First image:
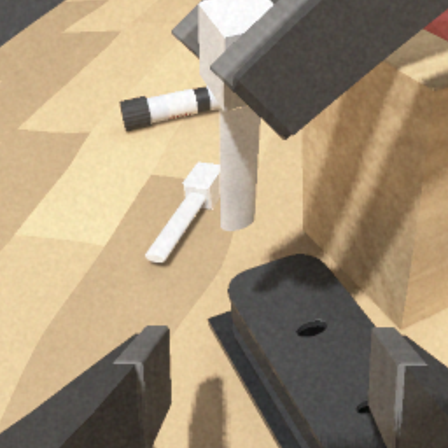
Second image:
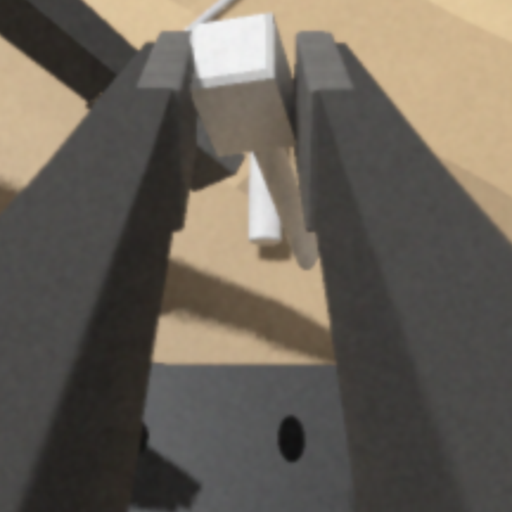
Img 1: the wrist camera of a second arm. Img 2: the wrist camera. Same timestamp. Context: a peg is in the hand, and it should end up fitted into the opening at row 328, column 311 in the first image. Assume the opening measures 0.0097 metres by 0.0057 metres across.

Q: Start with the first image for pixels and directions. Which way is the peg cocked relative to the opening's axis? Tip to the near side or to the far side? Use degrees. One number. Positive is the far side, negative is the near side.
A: 13
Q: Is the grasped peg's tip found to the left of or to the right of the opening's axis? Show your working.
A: Tip at x=237, y=223, opening at x=311, y=328
Gap along the axis ≈ 45.1 mm
Pushed straight in, it lands at x=248, y=347
Its miss has a component of 63.8 px left
Scale that way ≈ 3.44 px/mm
Offset = 63.8 / 3.44 = 18.5 mm
Answer: Left
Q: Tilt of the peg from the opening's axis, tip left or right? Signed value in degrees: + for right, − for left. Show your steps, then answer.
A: Tip at x=237, y=223
50 mm back along its center line: x=242, y=50
If it were straight, that would be at x=220, y=24
The difference has a component of 23.3 px right
At about 5.33 px/mm, that's 23.3 / 5.33 = 4.4 mm
Its top leans asin(4.4 / 50) = 5° that way, so its tip points left
Answer: -5
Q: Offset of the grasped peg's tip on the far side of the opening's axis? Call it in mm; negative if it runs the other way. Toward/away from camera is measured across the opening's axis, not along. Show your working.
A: The first image: tip at x=237, y=223, opening at x=311, y=328
The second image: tip at x=306, y=250, opening at x=291, y=438
Let g be the gap along the axis, d the offset away from the first image's camera, and s the offset to the right in the first image
s ≈ -18.6 mm
In the first image it looks 24.8 mm out along the axis: 0.68 g + 0.73 d + 0.05 s = 24.8
In the second image it looks -1.4 mm across the axis (right is positive): 0.96 d - 0.27 s = -1.4
Solving: g = 45.0 mm, d = -6.7 mm
Answer: -6.7
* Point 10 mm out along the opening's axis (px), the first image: x=312, y=304
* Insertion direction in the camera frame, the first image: [0.04, 0.65, 0.75]
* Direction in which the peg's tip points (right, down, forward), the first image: [-0.05, 0.47, 0.88]
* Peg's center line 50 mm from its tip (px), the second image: x=245, y=86
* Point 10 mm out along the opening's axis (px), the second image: x=293, y=421
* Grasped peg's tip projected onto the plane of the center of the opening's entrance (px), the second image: x=296, y=349
